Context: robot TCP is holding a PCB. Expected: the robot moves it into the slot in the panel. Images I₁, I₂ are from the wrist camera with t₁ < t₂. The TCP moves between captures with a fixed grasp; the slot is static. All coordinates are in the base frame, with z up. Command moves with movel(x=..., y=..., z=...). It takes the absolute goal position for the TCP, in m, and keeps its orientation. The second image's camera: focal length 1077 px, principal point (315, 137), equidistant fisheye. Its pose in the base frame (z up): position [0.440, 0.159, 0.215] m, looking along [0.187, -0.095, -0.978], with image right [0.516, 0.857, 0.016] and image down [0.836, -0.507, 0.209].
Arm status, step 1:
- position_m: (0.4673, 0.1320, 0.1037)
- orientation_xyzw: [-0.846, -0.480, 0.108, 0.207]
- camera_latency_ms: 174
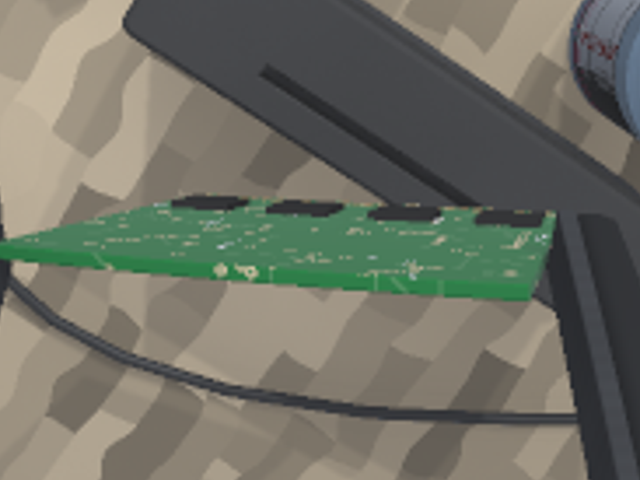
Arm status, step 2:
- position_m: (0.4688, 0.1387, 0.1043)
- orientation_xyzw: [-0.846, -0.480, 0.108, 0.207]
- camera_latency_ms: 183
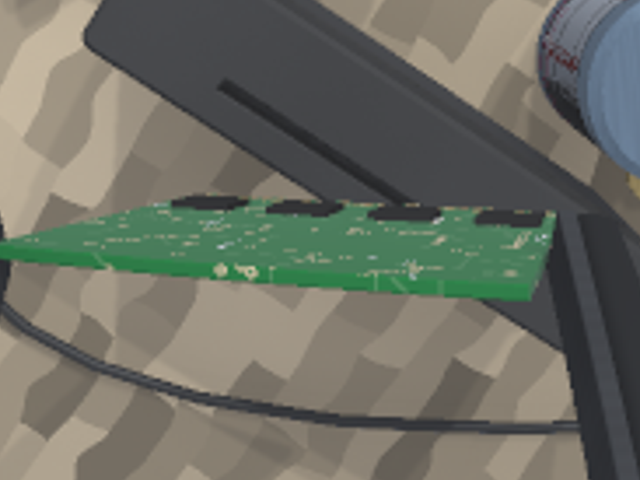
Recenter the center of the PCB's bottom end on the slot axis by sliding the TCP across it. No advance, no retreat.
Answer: movel(x=0.4681, y=0.1398, z=0.1043)

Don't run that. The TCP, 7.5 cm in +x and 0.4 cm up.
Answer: movel(x=0.5438, y=0.1387, z=0.1083)
